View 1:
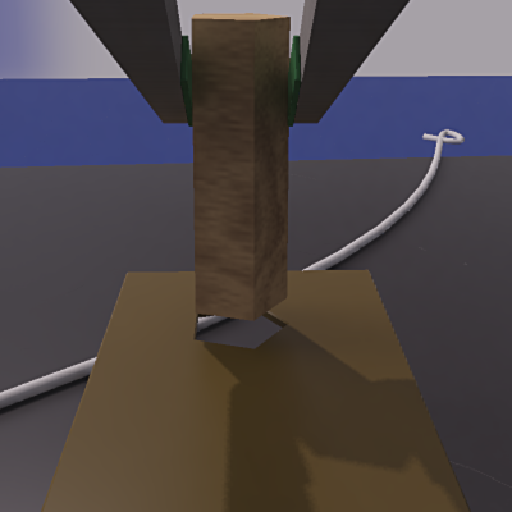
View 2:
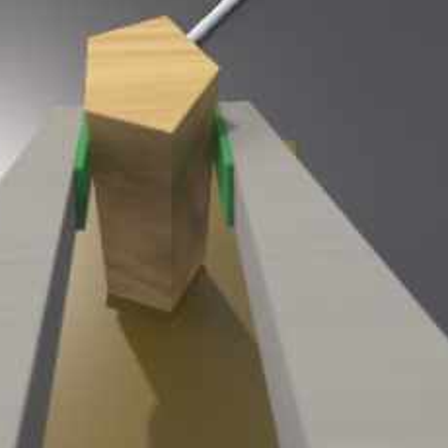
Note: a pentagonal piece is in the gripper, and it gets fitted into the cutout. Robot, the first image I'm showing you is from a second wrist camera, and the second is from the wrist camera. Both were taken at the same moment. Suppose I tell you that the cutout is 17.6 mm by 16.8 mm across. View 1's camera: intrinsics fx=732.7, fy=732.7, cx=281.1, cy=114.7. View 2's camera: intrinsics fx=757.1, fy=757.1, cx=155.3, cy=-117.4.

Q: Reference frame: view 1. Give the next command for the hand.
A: It's lined up and straight, so push it straight in.
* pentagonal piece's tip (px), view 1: (237, 298)
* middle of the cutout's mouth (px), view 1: (237, 323)
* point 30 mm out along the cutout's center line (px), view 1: (237, 167)
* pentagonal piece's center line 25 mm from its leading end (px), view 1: (237, 167)
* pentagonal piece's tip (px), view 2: (152, 257)
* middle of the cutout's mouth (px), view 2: (152, 270)
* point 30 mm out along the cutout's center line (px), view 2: (150, 181)
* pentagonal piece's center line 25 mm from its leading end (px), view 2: (149, 180)
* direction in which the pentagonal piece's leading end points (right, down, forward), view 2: [0.01, 0.77, 0.64]
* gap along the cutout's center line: 4.9 mm
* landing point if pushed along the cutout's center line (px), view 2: (152, 270)
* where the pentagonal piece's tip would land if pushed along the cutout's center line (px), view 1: (237, 323)
